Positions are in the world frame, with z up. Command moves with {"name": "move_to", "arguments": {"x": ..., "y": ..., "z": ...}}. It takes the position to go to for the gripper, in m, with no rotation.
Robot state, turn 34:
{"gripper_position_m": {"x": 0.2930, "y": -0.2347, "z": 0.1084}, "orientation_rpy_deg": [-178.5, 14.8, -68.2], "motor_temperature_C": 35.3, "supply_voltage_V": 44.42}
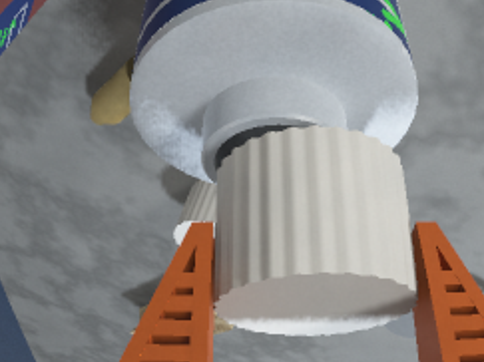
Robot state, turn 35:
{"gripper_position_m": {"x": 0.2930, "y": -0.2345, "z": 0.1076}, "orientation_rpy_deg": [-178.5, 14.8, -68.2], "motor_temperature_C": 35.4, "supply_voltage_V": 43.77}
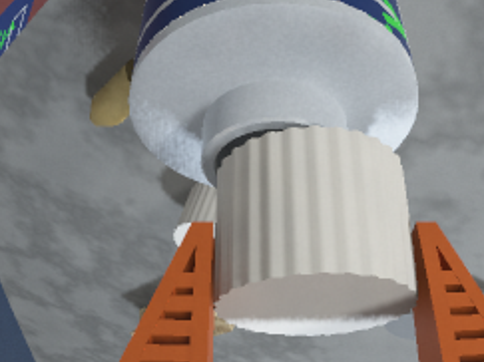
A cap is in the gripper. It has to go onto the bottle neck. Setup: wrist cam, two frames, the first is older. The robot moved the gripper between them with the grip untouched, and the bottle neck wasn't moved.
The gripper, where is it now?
{"x": 0.2930, "y": -0.2345, "z": 0.1076}
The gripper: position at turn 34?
{"x": 0.2930, "y": -0.2347, "z": 0.1084}
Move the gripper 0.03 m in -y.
{"name": "move_to", "arguments": {"x": 0.2930, "y": -0.2645, "z": 0.1076}}
